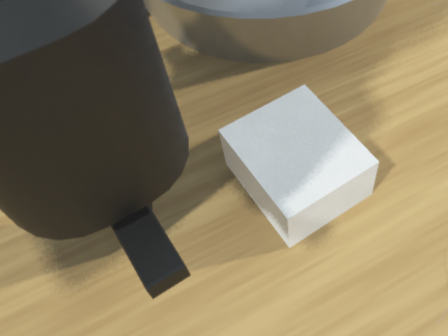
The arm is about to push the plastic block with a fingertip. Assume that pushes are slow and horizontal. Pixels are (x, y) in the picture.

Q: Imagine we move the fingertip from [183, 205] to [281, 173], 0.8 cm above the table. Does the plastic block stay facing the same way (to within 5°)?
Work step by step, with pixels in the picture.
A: In the picture, it goes mostly right.
The center of mass is at [297, 163].
The push's line passes through the center of mass.
Pushing right, through the center of mass, slides it with almost no turn.
Answer: Yes
